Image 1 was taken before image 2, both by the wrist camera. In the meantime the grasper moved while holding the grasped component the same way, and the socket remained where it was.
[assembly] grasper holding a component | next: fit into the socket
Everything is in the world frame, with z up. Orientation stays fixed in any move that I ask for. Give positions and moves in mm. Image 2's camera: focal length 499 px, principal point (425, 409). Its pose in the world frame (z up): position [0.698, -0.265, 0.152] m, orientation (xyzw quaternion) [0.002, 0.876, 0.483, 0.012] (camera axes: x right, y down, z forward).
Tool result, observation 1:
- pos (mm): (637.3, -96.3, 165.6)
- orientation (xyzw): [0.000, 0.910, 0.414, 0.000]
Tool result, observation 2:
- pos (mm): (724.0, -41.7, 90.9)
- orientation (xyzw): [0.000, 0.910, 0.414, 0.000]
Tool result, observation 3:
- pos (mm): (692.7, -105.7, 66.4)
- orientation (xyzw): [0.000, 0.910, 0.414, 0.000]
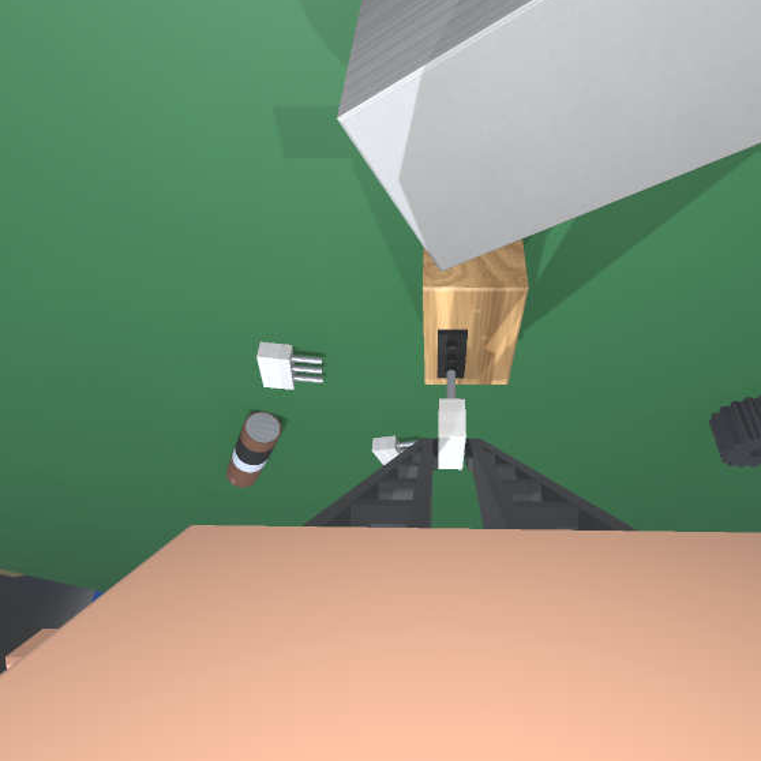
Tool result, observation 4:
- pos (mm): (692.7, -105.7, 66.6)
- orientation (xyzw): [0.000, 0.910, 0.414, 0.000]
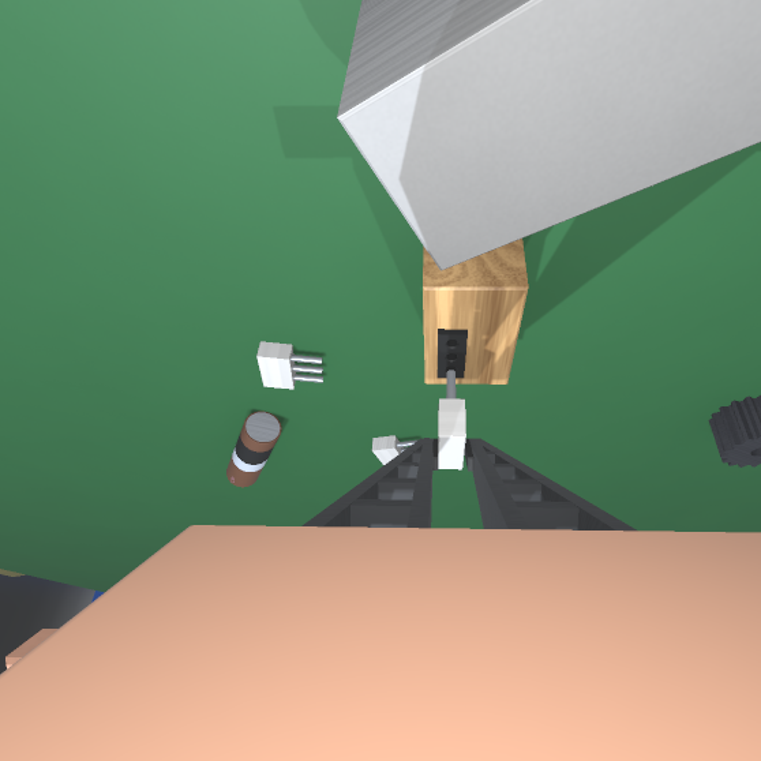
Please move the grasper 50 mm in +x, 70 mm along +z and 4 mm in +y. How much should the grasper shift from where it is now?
(50.0, 4.0, 70.0)
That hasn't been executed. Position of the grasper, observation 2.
(724.0, -41.7, 90.9)
